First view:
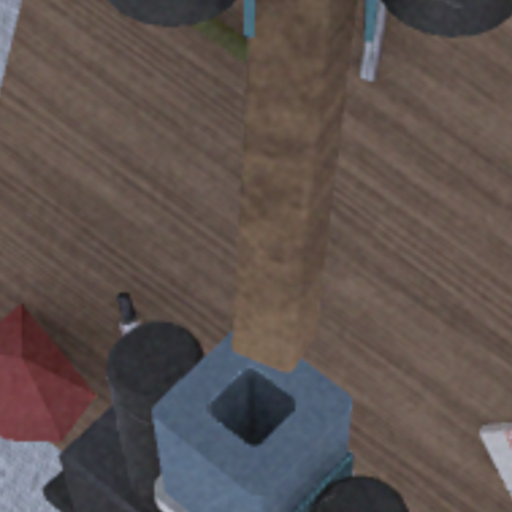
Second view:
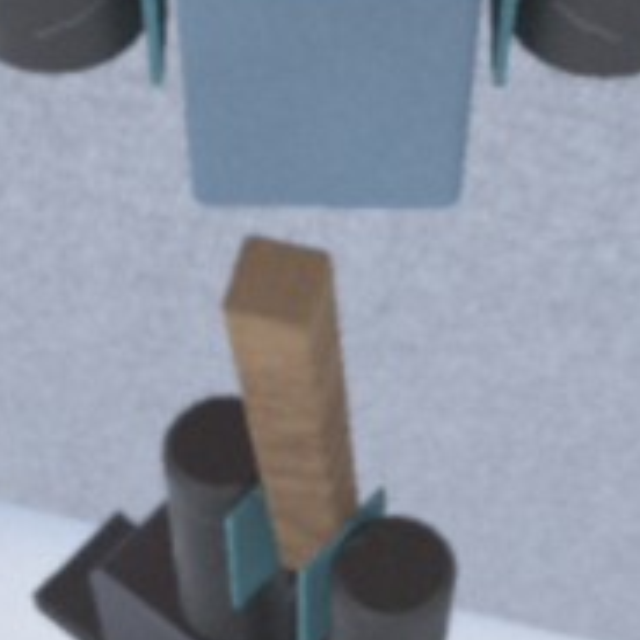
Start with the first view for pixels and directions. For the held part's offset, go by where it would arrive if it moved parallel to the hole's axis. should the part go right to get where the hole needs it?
no

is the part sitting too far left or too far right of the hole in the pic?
too far right

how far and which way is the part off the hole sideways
3.0 mm right

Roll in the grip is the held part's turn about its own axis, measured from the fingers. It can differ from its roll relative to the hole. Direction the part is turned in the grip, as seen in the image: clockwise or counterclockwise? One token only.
clockwise

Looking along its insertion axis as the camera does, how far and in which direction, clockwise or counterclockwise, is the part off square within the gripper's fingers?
It's 23° clockwise off square in the fingers.

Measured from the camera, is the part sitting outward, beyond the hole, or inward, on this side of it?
Inward

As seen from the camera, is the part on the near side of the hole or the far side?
near

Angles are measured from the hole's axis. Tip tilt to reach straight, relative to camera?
10° away from the camera.

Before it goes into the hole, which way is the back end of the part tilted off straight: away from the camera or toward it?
The back end is tilted 10° away from the camera.

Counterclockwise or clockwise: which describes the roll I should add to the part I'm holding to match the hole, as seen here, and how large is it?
Clockwise, 16°.

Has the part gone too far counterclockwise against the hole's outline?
Yes

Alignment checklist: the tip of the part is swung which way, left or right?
left
